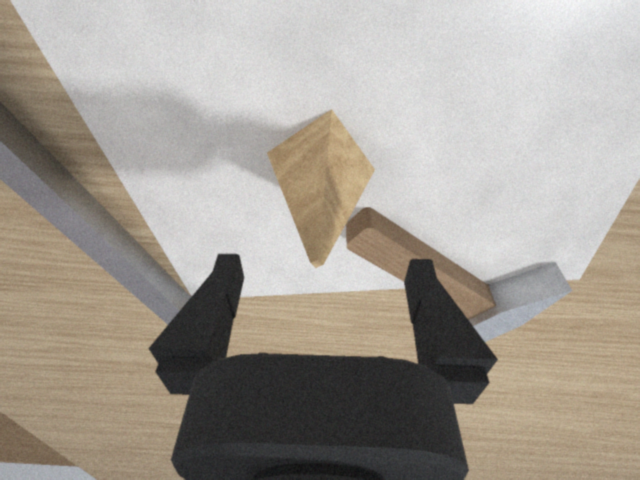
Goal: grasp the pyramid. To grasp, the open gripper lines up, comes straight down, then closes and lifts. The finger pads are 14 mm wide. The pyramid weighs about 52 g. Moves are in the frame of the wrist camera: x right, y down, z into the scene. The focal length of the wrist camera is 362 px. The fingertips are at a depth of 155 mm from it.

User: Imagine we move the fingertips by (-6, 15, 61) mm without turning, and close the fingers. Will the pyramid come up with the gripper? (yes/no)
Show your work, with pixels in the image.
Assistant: Open fingertips: (253, 284) and (371, 288)
Their height above the table: 72 mm
Way in: clear.
Between the pads: nothing. They close 24 mm to the side of it.
Answer: no

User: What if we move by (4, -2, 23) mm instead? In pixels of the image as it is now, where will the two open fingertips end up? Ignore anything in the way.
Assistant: (261, 258) and (404, 262)

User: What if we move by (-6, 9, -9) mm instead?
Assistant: (221, 291) and (395, 296)

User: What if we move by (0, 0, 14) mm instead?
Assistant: (248, 264) and (399, 268)

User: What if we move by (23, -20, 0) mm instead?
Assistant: (297, 219) and (461, 223)

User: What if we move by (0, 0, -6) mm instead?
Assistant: (239, 267) and (409, 272)

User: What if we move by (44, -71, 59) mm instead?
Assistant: (338, 138) and (457, 141)

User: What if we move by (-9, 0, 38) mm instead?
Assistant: (240, 261) and (371, 264)

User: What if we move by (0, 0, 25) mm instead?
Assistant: (253, 262) and (394, 266)
